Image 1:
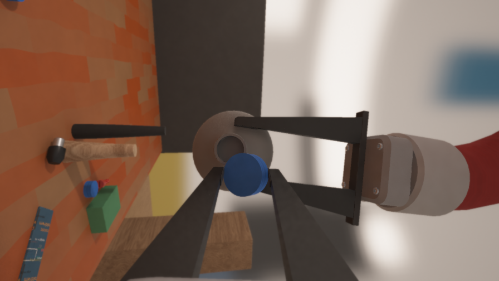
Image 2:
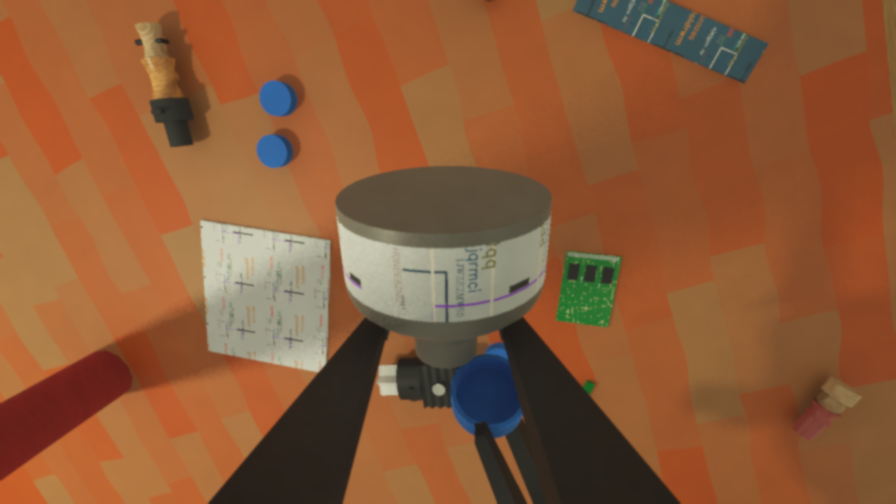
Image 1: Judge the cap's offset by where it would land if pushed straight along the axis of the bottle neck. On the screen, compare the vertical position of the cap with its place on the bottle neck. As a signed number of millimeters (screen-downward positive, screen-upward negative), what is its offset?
+17.1 mm

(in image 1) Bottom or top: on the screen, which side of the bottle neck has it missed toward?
bottom

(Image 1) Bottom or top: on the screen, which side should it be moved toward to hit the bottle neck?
top

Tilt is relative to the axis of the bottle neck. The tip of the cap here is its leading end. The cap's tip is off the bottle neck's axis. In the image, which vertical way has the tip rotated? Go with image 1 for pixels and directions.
Down

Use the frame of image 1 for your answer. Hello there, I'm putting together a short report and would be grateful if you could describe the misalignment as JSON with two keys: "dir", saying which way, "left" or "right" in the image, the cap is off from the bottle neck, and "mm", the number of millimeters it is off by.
{"dir": "right", "mm": 13.6}

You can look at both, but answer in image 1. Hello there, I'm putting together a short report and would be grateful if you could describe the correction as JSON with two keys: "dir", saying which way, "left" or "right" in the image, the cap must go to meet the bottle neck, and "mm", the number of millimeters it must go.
{"dir": "left", "mm": 13.6}

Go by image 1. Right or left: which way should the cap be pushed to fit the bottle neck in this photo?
It should be pushed to the left.

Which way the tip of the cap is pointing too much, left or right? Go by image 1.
It points too much to the right.
